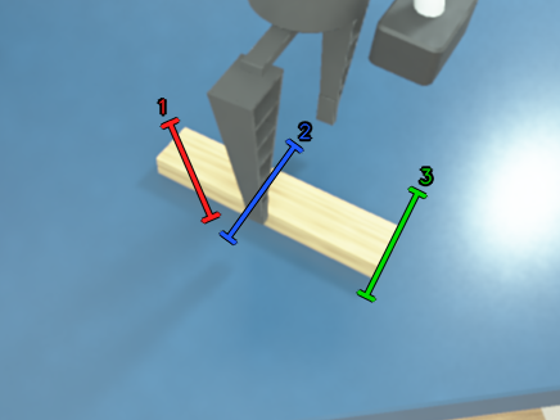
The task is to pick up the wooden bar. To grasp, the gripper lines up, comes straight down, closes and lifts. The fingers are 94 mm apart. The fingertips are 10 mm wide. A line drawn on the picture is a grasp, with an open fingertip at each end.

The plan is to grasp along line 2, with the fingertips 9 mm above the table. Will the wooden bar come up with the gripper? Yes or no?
Yes
